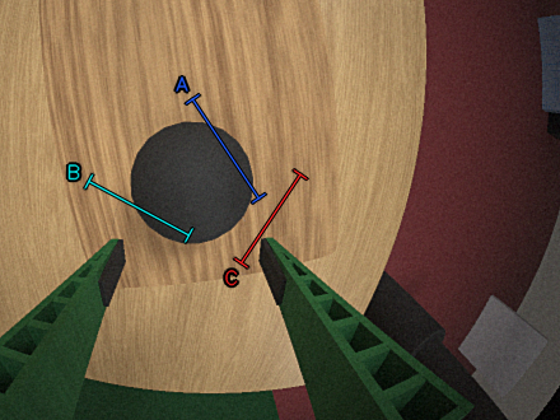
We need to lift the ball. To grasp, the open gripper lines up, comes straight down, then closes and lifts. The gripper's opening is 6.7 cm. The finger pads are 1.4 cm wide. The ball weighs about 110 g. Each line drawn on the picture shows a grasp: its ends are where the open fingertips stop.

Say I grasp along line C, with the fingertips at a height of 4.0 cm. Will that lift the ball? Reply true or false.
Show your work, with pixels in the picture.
Open fingertips: [241, 262] and [300, 174]
Way in: clear.
Between the pads: nothing. They close 1.2 cm to the side of it.
Answer: false
